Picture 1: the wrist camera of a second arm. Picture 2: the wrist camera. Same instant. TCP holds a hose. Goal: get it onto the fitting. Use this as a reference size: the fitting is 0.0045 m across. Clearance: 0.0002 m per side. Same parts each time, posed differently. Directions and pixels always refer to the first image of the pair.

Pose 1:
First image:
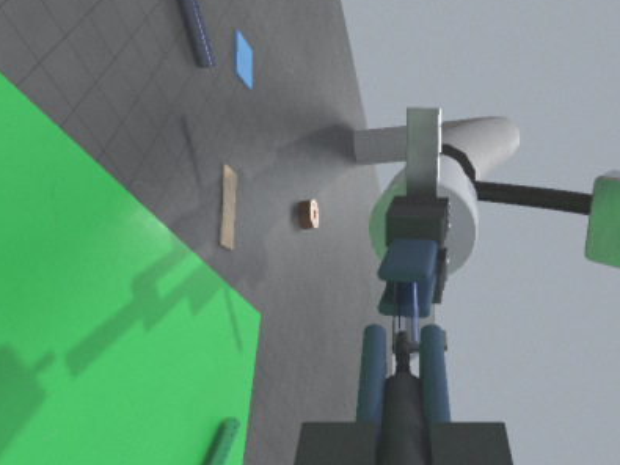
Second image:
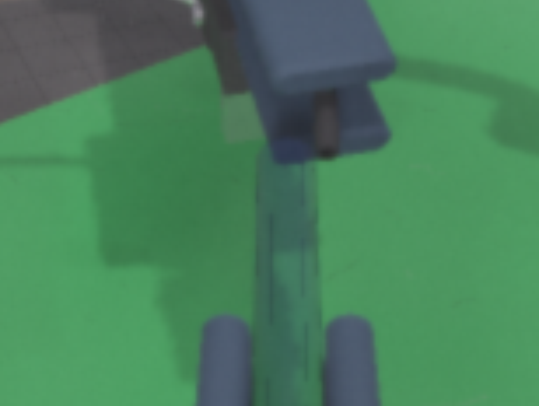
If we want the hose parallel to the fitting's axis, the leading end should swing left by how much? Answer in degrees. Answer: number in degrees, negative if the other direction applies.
0
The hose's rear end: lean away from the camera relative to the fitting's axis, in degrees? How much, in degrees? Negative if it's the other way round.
0
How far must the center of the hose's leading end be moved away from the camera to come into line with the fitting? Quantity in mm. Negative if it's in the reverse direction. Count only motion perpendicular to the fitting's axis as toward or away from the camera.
-7
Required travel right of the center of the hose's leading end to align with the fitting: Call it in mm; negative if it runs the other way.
-1
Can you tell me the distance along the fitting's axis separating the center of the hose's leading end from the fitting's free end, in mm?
2 mm

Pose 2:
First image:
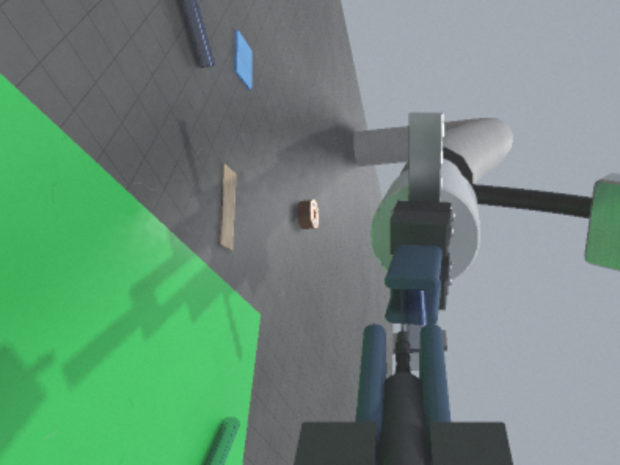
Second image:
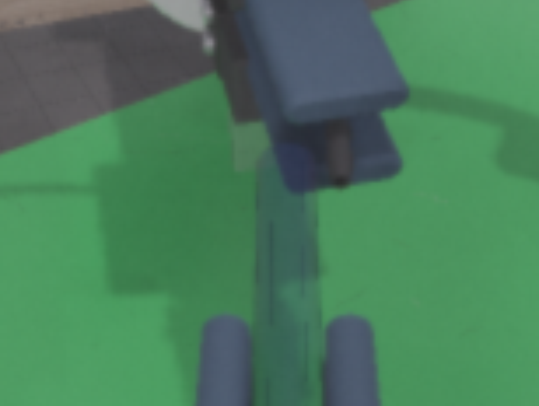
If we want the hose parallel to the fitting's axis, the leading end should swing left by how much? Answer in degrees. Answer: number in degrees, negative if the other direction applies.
0
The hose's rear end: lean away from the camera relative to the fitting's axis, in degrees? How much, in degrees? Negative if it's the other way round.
0
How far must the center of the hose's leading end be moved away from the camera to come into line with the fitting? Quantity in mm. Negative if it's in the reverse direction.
-9
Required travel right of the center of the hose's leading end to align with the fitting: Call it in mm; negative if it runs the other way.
-4
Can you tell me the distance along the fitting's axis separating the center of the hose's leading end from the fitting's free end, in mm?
0 mm

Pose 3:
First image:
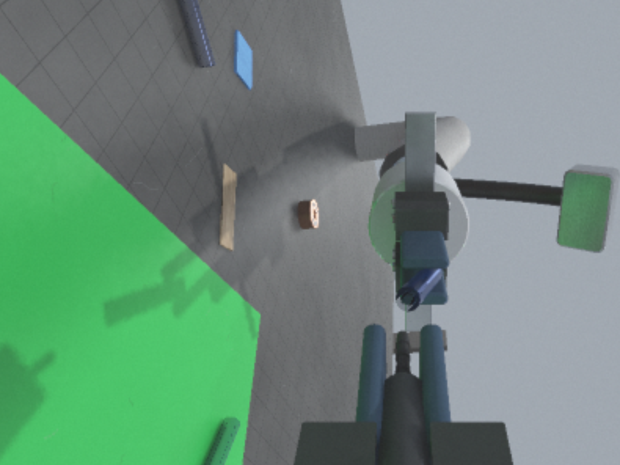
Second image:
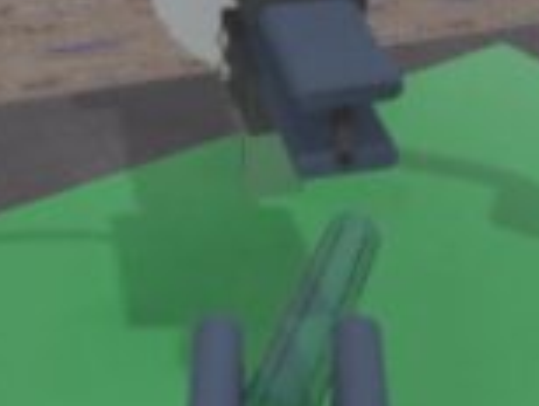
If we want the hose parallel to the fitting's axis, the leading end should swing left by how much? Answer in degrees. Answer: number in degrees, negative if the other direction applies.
-13
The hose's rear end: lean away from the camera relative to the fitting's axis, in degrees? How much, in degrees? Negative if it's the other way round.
14
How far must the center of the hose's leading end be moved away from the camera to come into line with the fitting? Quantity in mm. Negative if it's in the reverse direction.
0
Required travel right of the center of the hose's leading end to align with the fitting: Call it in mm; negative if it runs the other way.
-2
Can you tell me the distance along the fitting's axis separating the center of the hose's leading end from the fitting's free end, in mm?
24 mm

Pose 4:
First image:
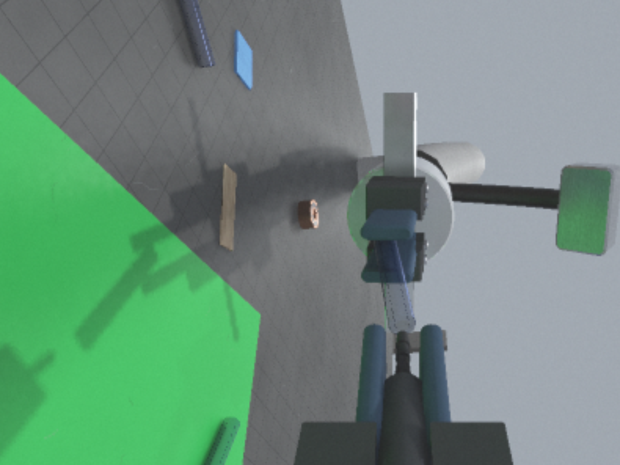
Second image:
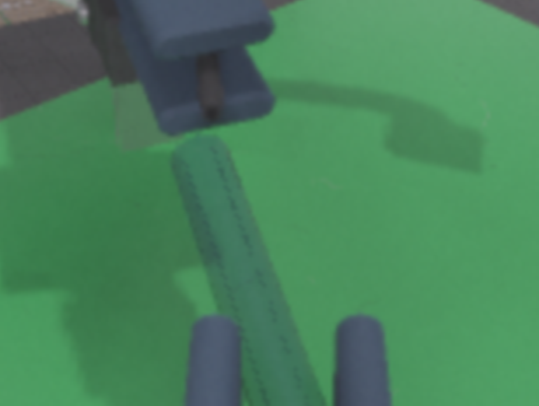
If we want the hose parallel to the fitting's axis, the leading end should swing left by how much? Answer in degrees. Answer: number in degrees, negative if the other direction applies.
8
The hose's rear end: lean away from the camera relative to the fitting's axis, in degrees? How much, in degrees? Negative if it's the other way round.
-12
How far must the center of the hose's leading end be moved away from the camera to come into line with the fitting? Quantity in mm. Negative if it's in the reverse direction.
-3
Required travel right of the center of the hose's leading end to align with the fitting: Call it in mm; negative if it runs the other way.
0
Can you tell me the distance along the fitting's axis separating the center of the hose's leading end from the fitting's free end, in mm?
10 mm
